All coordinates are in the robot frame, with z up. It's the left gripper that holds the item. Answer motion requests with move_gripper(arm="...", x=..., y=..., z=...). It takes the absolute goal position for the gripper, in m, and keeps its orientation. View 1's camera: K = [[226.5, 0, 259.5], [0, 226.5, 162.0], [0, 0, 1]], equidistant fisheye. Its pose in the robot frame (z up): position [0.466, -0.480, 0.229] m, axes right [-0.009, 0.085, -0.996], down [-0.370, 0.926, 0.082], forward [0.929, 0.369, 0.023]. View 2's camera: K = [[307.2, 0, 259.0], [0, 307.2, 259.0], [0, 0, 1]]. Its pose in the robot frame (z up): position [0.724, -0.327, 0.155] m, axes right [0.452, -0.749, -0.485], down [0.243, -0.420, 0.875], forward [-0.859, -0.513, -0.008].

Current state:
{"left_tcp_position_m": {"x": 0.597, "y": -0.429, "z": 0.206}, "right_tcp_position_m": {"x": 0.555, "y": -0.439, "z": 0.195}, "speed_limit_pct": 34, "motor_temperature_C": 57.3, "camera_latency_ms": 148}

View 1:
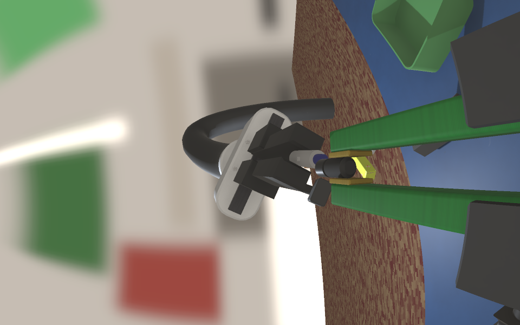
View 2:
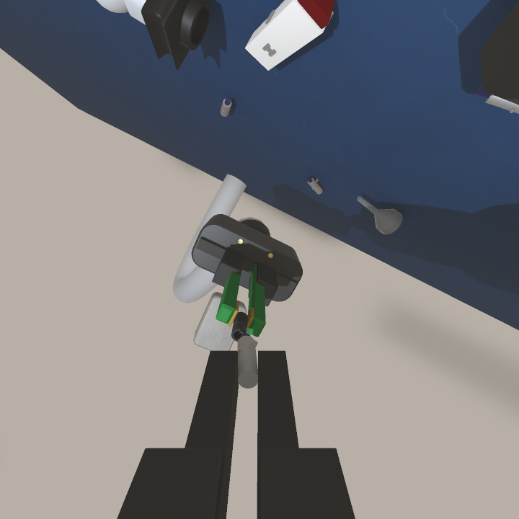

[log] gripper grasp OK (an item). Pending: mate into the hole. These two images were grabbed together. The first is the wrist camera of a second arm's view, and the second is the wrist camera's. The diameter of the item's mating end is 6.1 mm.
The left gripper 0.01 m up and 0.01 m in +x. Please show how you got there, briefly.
Now at {"x": 0.597, "y": -0.429, "z": 0.206}
Move by {"x": 0.010, "y": 0.000, "z": 0.010}
x: 0.597 + 0.010 = 0.607
y: -0.429 + 0.000 = -0.429
z: 0.206 + 0.010 = 0.216
Answer: move_gripper(arm="left", x=0.607, y=-0.429, z=0.216)

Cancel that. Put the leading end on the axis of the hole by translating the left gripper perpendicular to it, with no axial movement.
move_gripper(arm="left", x=0.595, y=-0.425, z=0.207)
